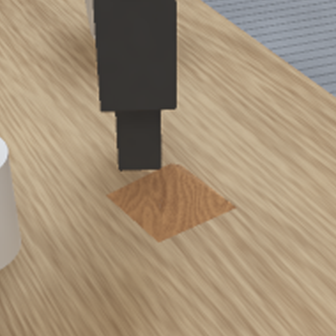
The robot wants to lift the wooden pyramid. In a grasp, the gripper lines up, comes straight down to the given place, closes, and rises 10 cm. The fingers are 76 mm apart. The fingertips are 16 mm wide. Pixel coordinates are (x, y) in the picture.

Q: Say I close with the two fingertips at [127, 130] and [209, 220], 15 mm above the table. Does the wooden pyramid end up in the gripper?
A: No
